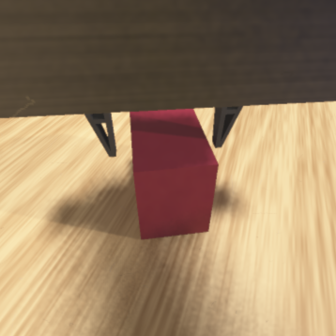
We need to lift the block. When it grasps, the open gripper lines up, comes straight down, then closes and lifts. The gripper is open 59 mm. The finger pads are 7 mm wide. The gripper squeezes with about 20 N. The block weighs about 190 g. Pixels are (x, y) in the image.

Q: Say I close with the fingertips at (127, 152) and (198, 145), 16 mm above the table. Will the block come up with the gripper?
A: Yes
